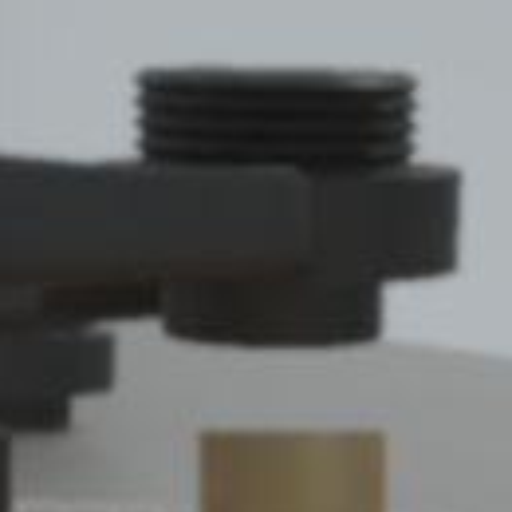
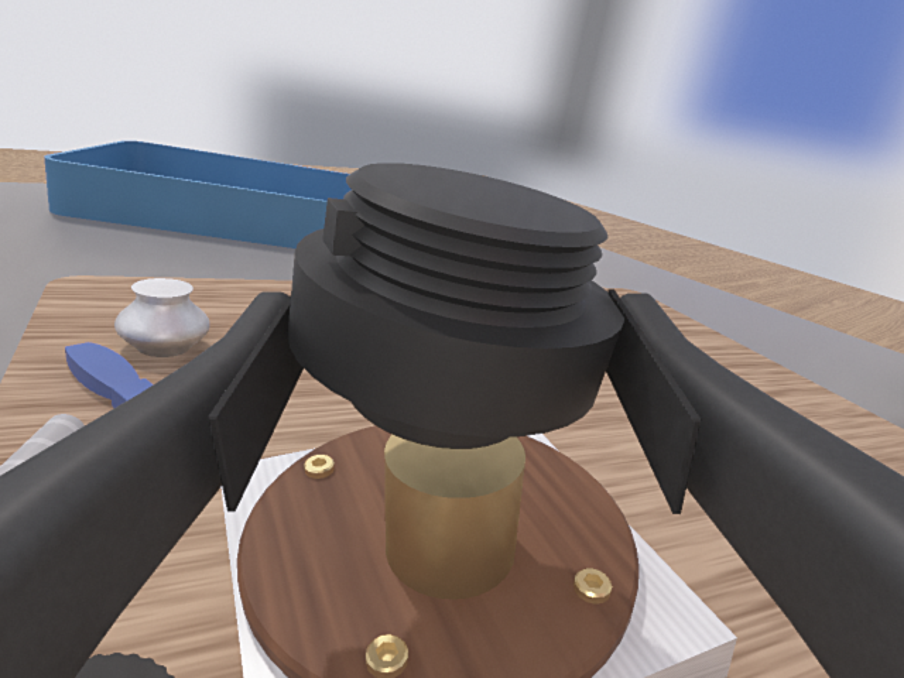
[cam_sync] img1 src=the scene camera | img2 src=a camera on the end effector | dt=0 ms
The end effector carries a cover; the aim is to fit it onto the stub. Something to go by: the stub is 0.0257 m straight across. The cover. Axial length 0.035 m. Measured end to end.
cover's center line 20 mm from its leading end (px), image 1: [275, 184]
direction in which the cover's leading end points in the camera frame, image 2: [-0.20, 0.89, 0.40]
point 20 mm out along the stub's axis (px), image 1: [291, 280]
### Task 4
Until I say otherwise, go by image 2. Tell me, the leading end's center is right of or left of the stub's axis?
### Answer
left
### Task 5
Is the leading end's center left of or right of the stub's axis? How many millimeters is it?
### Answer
3.9 mm left
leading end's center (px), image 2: [435, 396]
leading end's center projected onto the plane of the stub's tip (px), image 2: [433, 459]
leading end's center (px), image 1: [272, 335]
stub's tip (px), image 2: [455, 451]
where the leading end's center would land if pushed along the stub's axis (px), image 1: [273, 431]
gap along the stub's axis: 13.0 mm
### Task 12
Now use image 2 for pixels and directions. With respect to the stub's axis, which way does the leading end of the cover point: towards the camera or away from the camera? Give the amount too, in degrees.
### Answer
1° towards
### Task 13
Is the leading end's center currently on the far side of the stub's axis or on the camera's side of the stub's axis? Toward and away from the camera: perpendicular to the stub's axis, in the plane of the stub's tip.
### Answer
camera's side
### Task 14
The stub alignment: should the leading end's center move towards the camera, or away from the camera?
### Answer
away
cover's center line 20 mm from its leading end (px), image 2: [459, 287]
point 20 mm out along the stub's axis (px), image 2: [460, 353]
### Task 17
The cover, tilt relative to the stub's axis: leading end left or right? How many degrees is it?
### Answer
9° left
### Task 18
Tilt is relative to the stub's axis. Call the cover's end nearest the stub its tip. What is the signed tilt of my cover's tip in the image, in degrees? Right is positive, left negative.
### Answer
-9°
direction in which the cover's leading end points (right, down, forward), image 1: [-0.02, 0.96, 0.29]
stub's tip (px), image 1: [291, 431]
